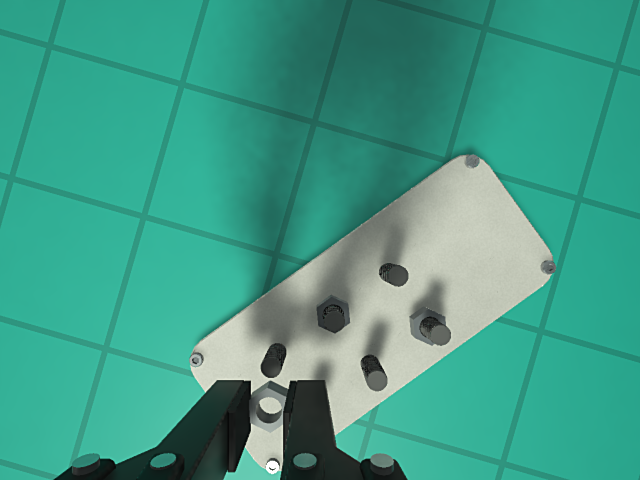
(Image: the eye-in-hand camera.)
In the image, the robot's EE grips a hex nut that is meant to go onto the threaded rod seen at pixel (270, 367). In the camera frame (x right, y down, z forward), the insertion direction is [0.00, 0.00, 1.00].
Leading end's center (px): [271, 401]
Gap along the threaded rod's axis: 6 mm
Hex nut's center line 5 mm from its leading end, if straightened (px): [269, 407]
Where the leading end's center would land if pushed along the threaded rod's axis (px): [274, 393]

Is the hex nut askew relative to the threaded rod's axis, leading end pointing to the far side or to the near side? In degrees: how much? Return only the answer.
0°

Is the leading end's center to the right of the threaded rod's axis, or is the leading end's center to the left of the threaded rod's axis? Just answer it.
Right

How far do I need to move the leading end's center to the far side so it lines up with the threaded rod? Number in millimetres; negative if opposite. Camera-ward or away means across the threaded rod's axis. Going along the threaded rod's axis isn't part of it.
-9

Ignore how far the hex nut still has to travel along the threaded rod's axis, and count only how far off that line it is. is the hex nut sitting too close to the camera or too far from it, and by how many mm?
too far from the camera, 9 mm
